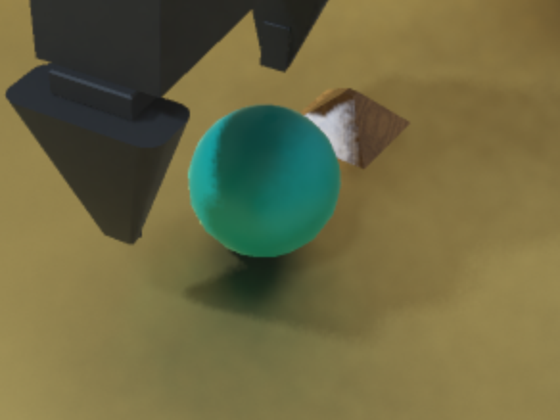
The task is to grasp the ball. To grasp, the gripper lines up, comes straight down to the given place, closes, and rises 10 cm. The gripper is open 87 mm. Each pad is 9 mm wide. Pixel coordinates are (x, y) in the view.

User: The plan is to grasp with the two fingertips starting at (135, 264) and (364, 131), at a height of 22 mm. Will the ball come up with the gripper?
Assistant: Yes
